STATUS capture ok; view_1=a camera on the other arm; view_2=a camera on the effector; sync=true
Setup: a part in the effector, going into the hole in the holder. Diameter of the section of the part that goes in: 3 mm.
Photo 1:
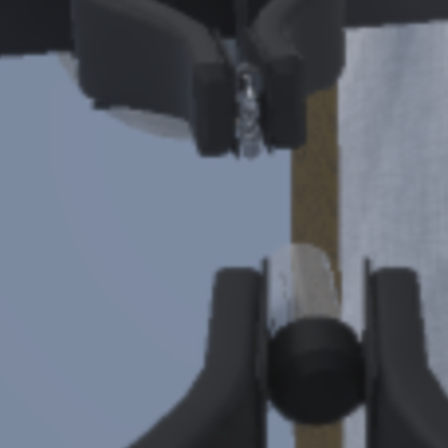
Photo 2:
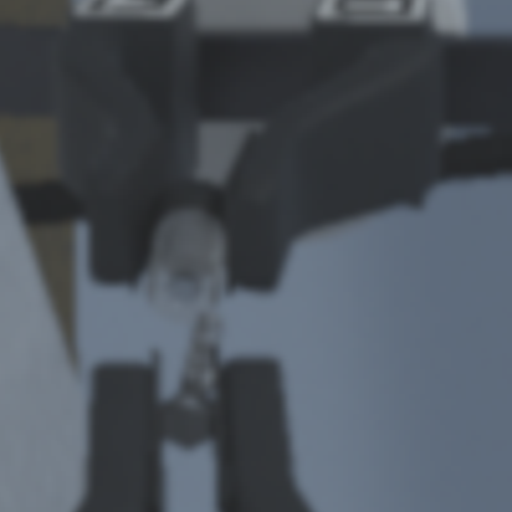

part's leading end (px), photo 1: (251, 150)
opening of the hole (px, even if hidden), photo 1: (296, 270)
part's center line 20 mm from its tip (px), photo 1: (246, 82)
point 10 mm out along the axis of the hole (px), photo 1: (288, 226)
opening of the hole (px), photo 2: (183, 289)
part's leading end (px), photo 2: (208, 324)
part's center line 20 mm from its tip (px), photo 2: (188, 416)
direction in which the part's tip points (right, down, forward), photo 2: [0.12, -0.31, 0.94]
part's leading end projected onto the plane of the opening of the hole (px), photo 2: (216, 245)
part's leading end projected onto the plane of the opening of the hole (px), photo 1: (265, 238)

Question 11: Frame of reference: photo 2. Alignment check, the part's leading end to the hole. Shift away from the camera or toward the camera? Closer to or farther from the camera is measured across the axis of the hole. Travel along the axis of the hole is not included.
away

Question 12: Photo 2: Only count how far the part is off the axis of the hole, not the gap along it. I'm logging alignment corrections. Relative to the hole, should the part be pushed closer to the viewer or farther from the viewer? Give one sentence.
It should be pushed farther from the viewer.

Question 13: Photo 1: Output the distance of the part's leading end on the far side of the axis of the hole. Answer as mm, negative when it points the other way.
-5.9

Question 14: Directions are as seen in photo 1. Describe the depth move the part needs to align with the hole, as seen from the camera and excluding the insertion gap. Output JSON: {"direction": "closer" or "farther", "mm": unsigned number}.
{"direction": "farther", "mm": 5.9}
